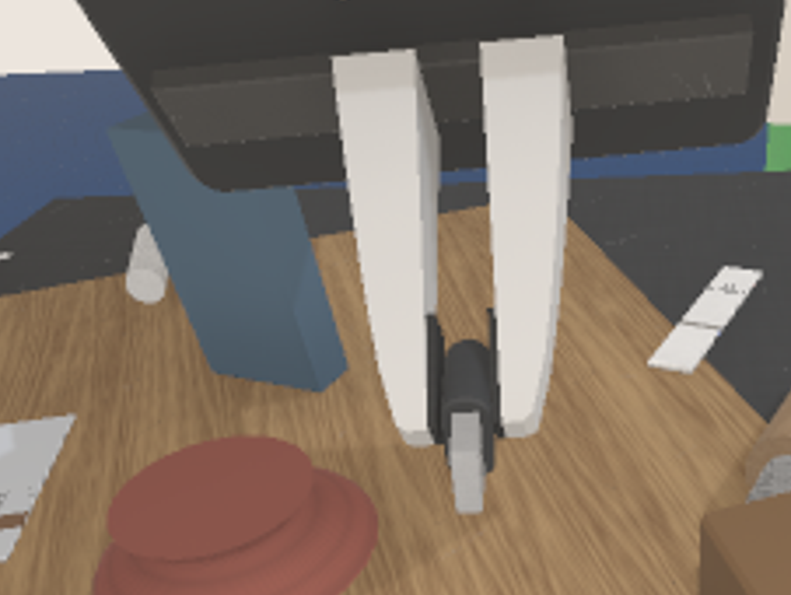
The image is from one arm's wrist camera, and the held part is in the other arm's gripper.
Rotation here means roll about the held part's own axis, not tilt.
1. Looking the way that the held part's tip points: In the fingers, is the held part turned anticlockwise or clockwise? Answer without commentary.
Anticlockwise

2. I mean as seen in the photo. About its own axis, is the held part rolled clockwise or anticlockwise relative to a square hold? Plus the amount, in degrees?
6° clockwise
